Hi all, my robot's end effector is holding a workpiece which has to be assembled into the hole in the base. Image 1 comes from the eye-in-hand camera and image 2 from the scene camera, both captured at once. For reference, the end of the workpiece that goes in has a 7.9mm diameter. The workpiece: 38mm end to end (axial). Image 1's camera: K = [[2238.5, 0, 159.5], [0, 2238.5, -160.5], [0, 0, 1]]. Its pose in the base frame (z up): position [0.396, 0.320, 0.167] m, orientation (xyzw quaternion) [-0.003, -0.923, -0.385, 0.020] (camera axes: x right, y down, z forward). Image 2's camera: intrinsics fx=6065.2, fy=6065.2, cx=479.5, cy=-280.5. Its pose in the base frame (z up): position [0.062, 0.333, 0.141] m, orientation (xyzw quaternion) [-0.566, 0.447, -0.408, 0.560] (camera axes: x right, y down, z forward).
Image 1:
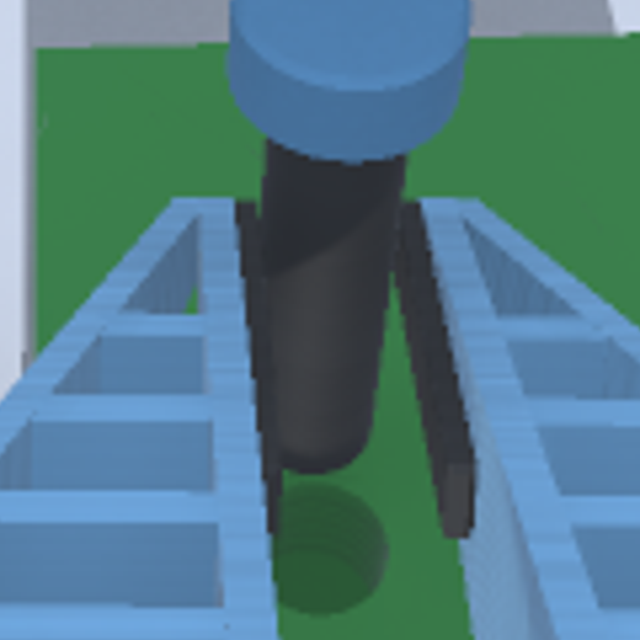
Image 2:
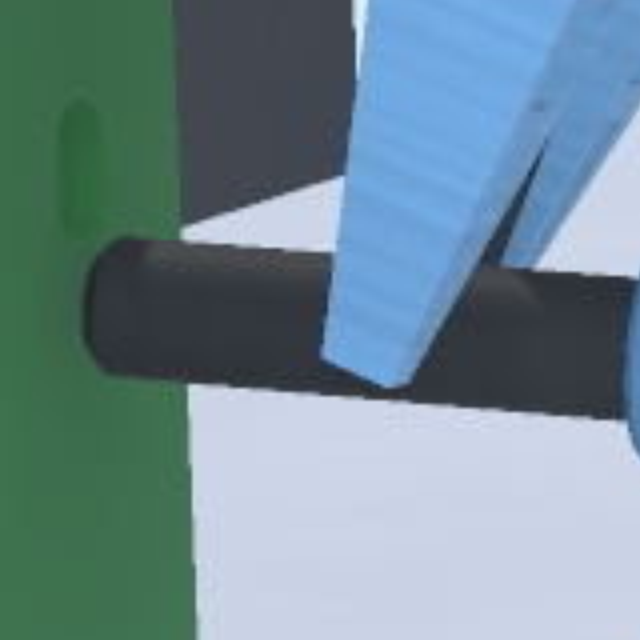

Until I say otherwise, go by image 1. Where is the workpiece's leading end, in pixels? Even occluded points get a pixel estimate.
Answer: [308, 430]
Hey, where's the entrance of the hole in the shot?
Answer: [317, 547]
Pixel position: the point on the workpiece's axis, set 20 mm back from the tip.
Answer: [328, 224]
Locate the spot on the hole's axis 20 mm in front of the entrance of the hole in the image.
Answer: [339, 371]
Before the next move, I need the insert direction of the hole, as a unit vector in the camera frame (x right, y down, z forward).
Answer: [-0.01, 0.70, 0.71]
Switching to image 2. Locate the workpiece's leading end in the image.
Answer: [99, 304]
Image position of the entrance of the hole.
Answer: [81, 171]
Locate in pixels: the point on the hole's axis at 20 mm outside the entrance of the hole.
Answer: [423, 169]
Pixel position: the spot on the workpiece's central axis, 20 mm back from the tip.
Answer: [440, 333]
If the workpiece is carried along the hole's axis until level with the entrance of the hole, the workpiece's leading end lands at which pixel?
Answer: [86, 304]
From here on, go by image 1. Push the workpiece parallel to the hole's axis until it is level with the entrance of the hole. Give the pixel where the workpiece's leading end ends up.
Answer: [307, 436]
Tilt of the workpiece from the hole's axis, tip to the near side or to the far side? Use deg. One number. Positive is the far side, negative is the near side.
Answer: -5
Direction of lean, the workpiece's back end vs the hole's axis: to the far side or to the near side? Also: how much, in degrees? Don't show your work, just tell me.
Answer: 5° to the far side
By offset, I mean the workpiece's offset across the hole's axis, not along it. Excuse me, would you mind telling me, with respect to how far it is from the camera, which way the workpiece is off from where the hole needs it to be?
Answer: Too far from the camera
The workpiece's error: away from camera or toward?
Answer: Away from the camera.
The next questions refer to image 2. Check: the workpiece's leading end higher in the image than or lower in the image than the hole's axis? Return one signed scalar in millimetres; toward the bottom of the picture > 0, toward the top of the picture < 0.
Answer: 7
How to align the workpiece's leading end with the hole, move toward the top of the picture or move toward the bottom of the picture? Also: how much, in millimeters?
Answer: 7 mm up
